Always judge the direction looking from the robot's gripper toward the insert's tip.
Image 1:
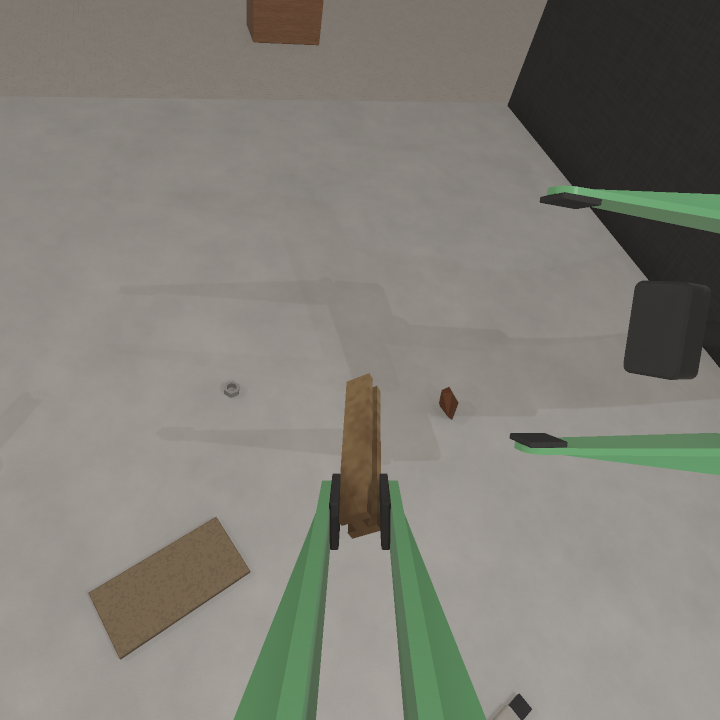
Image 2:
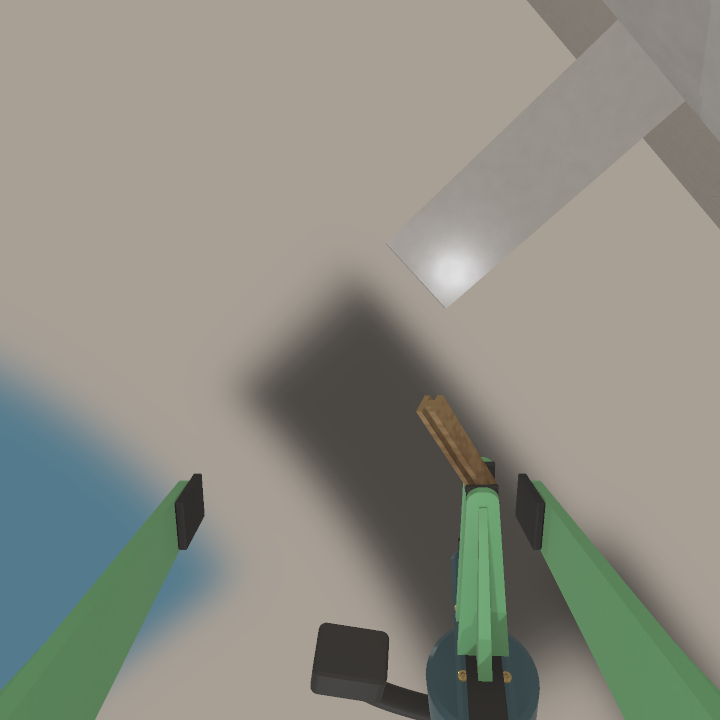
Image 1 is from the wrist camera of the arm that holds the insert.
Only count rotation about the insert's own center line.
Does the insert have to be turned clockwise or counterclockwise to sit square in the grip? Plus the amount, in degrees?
26° clockwise
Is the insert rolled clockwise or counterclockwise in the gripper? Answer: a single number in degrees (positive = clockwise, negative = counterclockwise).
-26
